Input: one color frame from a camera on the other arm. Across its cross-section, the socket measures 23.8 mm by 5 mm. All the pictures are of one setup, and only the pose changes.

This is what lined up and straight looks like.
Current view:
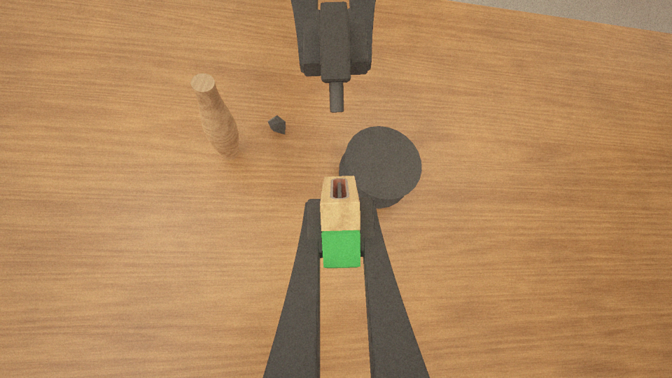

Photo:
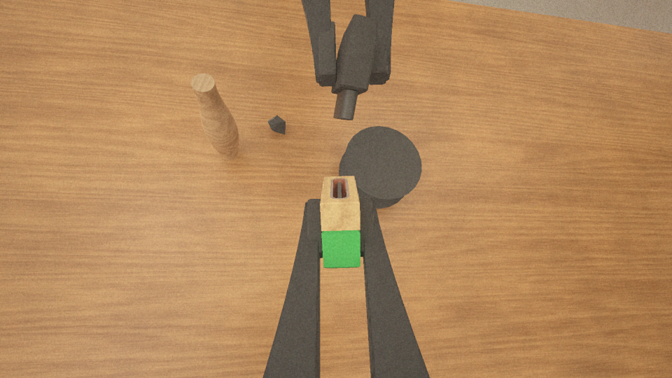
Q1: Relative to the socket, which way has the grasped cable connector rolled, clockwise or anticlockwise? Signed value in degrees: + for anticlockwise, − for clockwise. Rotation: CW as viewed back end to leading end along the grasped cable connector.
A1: 6
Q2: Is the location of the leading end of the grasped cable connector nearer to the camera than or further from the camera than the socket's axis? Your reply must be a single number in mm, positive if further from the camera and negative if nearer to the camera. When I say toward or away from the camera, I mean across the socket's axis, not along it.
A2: 0.7
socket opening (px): [339, 187]
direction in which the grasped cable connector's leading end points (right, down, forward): [-0.18, 0.96, 0.21]

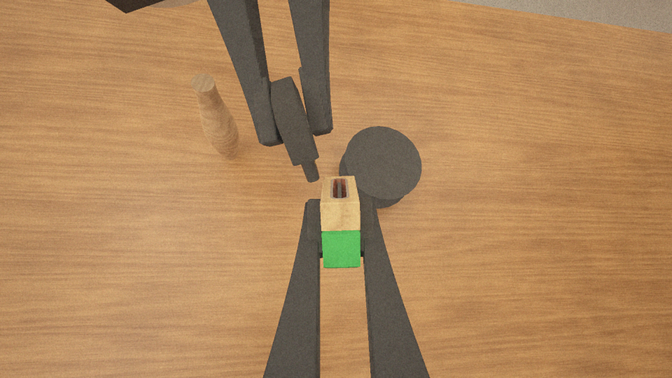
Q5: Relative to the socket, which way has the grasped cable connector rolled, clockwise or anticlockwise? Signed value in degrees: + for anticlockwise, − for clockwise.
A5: 8
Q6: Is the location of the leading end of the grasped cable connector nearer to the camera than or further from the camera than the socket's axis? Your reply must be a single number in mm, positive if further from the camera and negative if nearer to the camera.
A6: 1.0
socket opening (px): [339, 187]
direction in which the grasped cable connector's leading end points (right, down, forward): [0.25, 0.78, 0.57]

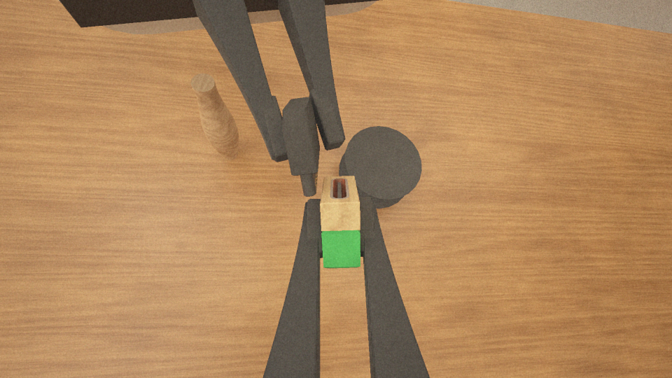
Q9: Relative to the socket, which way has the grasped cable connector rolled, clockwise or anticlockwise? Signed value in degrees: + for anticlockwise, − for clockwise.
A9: 1
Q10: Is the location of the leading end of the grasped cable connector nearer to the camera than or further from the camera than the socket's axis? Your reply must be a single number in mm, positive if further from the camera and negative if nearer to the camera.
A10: 1.1
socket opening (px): [339, 187]
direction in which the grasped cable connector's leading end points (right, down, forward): [0.12, 0.90, 0.42]

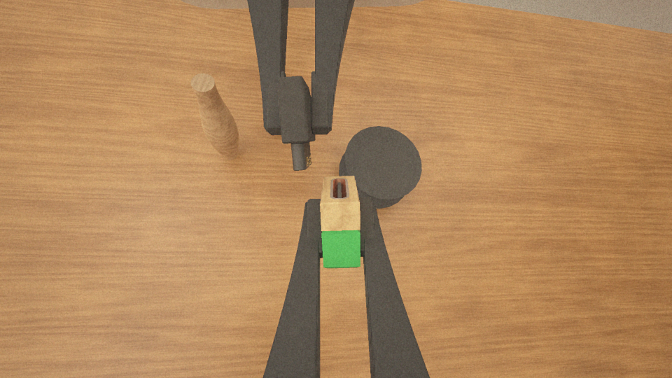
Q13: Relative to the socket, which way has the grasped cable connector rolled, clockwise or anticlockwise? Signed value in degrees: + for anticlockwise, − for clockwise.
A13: 0
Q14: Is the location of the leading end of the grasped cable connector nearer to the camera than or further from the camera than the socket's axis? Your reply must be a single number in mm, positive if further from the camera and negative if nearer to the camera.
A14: 1.3
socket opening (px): [339, 187]
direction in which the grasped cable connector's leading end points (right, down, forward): [0.07, 0.98, 0.17]

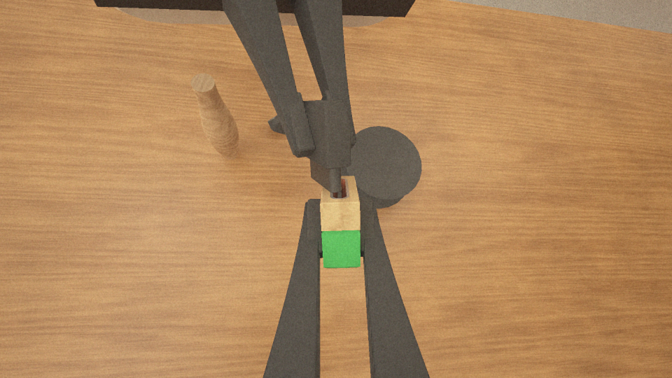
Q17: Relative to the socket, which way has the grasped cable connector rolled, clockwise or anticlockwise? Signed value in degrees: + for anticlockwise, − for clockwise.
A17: 24
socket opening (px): [339, 187]
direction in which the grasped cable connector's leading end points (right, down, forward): [0.03, 0.95, 0.32]

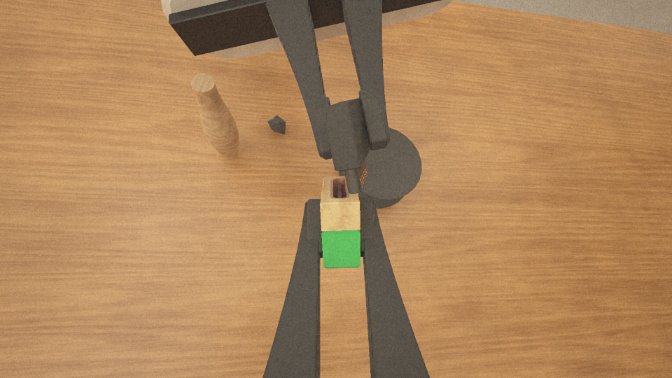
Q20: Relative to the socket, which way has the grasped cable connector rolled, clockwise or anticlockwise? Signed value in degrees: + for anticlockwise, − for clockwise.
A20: -13
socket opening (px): [339, 187]
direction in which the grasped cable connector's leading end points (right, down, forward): [0.20, 0.93, 0.30]
